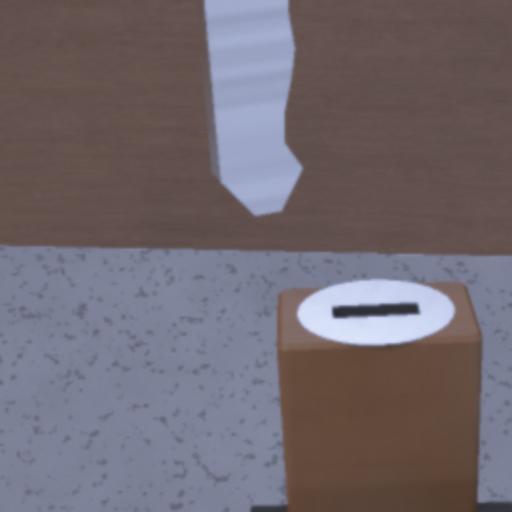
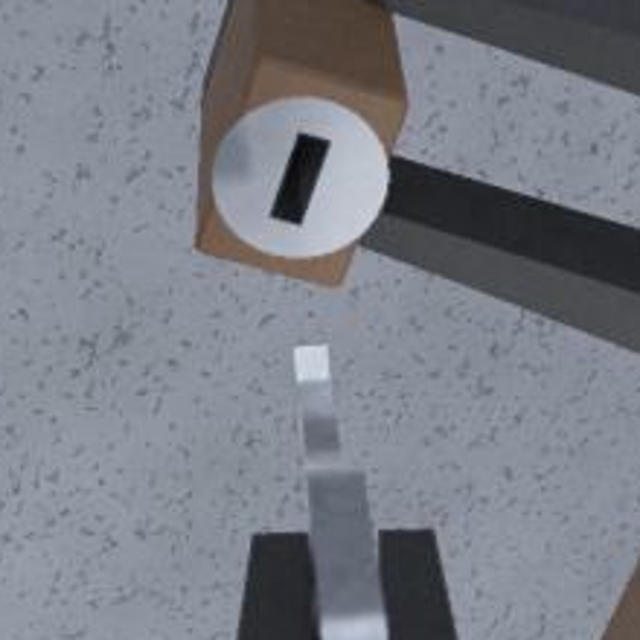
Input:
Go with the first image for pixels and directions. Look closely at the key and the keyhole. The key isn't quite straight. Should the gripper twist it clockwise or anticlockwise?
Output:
clockwise
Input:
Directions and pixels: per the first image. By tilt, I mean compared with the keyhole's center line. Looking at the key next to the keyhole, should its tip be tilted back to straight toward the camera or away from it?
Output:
Its tip should be tilted back toward the camera.
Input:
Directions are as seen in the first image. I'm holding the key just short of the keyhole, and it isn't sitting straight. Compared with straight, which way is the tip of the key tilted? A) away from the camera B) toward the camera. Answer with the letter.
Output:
A
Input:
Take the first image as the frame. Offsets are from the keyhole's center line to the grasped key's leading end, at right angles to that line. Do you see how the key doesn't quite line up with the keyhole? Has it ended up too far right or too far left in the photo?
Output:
It's ended up too far left.
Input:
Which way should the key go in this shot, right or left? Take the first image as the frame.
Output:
It should go right.
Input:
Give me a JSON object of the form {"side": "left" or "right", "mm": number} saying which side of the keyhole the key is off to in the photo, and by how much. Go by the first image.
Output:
{"side": "left", "mm": 8.5}
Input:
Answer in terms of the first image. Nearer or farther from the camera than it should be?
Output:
nearer
